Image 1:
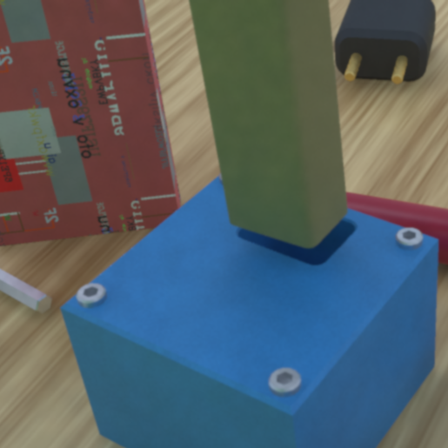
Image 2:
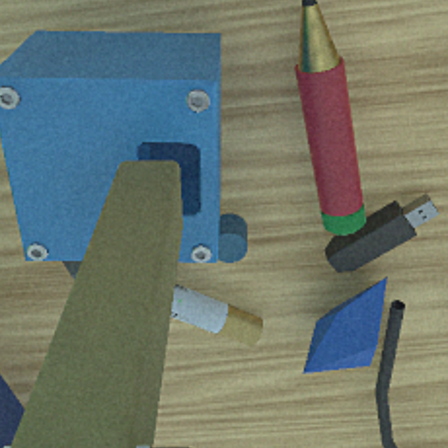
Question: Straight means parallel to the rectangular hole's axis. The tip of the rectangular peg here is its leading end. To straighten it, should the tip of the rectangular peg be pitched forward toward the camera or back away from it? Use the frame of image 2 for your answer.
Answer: The tip should be pitched forward toward the camera.
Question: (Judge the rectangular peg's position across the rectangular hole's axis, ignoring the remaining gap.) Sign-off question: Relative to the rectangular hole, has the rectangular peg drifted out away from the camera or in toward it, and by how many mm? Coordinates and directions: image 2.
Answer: Out away from the camera, 2.5 mm
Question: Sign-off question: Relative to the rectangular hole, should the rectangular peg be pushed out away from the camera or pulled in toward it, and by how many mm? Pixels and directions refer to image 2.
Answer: In toward the camera, 2.5 mm
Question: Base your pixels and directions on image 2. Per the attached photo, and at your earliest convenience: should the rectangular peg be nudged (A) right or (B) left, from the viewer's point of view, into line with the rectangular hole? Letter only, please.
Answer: A
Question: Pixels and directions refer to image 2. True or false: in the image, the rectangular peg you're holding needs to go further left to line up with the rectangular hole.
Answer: False
